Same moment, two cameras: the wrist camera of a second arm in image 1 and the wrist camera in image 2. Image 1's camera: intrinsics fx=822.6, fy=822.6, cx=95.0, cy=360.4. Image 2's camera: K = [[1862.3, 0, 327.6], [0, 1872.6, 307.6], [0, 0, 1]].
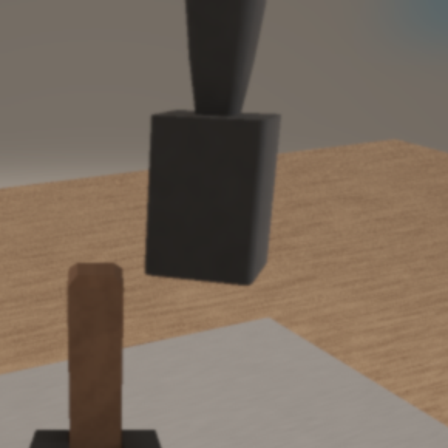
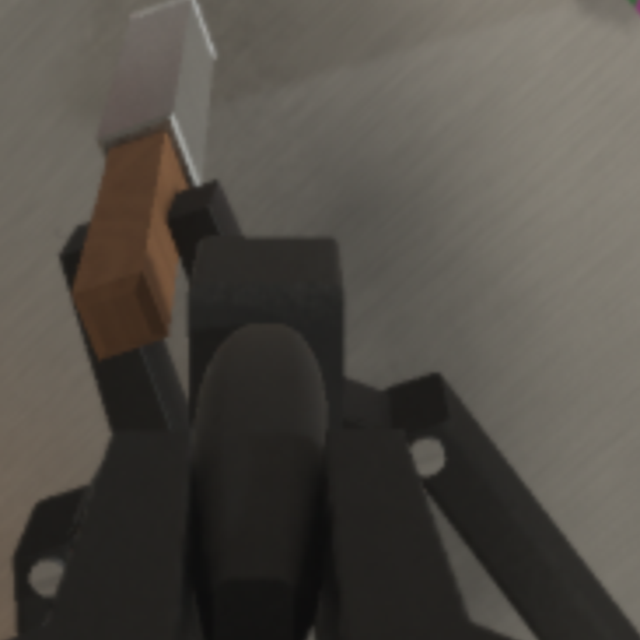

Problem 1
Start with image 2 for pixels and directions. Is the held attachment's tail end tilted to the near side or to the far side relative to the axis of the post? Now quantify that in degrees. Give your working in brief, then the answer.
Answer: If it were straight, the held attachment would be seen about 21° from end-on
It's seen about 14° from end-on
Its tail end leans 21 - 14 = 7° to the near side, so its leading end points to the far side
Final answer: Near side, 7 deg
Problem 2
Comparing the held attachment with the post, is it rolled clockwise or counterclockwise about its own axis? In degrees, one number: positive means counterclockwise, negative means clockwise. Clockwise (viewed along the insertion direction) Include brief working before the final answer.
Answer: Across its leading end, its midline runs from [198, 304] to [338, 305]
Matched to the post, that would run from [202, 326] to [334, 282]
So it's rolled about 19° clockwise
Final answer: -19
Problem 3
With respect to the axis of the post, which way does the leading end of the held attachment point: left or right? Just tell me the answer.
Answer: Right
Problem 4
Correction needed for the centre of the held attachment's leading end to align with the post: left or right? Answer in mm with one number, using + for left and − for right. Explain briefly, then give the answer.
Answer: Leading end at [268, 304], post at [119, 320]
Gap along the axis ≈ 1.1 mm
Pushed straight on, it lands at [268, 300]
Its miss has a component of 146.8 px right
Scale that way ≈ 9.73 px/mm
Offset = 146.8 / 9.73 = 15.1 mm
Final answer: 15.1
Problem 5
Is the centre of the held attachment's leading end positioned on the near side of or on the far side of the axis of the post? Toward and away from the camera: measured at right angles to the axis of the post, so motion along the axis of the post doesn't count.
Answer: Near side
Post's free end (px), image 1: [95, 268]
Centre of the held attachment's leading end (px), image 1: [207, 269]
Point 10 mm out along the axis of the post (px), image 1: [95, 198]
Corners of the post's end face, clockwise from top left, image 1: [77, 262], [113, 262], [114, 275], [76, 275]
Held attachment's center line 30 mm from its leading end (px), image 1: [224, 31]
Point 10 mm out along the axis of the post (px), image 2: [112, 358]
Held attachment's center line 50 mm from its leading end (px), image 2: [261, 468]
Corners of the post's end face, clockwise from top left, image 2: [87, 306], [133, 291], [151, 334], [105, 349]
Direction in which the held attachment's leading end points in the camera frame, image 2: [-0.02, -0.25, 0.97]
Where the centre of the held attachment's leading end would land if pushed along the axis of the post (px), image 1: [206, 276]
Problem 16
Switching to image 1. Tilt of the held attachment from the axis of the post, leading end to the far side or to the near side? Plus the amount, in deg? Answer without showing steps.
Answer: Near side, 7 deg
